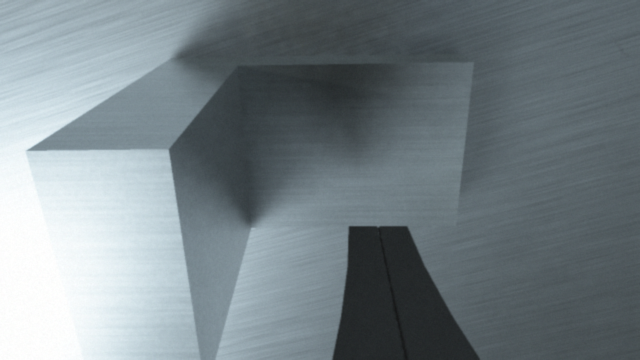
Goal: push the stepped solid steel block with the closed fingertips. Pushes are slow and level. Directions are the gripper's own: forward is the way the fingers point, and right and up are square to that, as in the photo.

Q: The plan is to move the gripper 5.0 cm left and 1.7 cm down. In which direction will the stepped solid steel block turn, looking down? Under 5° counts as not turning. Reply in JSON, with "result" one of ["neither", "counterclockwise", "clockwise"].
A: {"result": "clockwise"}

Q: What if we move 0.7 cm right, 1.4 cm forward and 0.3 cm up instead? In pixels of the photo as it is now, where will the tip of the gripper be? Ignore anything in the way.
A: (400, 206)

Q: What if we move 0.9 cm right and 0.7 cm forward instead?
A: (412, 233)

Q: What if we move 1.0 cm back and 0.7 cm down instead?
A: (379, 301)

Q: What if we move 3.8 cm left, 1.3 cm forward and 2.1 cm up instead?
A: (211, 139)

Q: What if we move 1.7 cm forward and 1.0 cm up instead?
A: (371, 176)

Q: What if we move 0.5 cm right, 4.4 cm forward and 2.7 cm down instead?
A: (373, 247)
